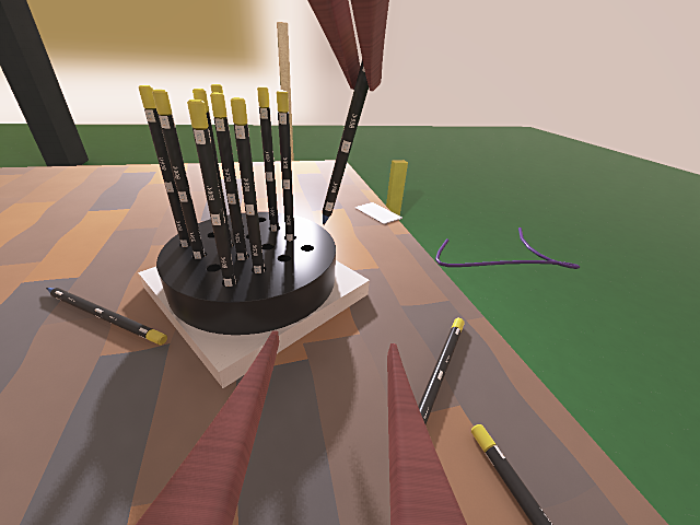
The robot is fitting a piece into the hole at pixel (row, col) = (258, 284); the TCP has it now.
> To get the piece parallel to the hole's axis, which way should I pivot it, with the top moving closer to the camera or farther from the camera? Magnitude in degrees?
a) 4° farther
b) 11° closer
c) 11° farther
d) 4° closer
c

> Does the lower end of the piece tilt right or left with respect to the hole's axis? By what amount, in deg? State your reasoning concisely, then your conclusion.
Lower end at [323, 225]
50 mm back along its center line: [337, 174]
If it were straight, that would be at [324, 168]
The difference has a component of 12.5 px right
At about 1.29 px/mm, that's 12.5 / 1.29 = 9.7 mm
Its top leans asin(9.7 / 50) = 11° that way, so its lower end points left
Answer: Left, 11°

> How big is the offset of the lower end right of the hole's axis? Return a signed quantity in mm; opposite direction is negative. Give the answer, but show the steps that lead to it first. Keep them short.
Lower end at [323, 225], hole at [284, 258]
Gap along the axis ≈ 23.0 mm
Pushed straight in, it lands at [323, 248]
Its miss has a component of 38.9 px right
Scale that way ≈ 1.14 px/mm
Offset = 38.9 / 1.14 = 34.1 mm
Answer: +34.1

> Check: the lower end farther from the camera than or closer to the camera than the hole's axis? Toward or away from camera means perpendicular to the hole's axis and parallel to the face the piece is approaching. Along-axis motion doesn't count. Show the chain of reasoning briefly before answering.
Lower end at [323, 225], hole at [284, 258]
Gap along the axis ≈ 23.0 mm
Pushed straight in, it lands at [323, 248]
Its miss has a component of 8.8 px farther from the camera
Scale that way ≈ 0.6 px/mm
Offset = 8.8 / 0.6 = 14.7 mm
Answer: Farther

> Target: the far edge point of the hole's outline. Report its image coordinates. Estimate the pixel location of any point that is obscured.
[284, 254]

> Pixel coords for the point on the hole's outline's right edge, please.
[291, 257]

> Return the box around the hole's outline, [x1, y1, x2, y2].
[277, 254, 291, 261]

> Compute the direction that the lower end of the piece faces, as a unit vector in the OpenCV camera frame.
[-0.27, 0.70, 0.66]

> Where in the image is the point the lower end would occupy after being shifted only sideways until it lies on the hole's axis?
[282, 234]
